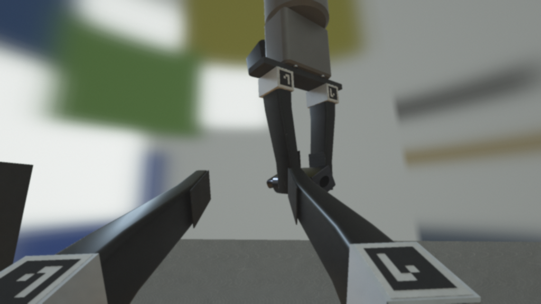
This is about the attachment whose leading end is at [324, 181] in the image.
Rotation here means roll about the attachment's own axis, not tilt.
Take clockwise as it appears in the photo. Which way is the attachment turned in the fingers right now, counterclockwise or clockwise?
Counterclockwise
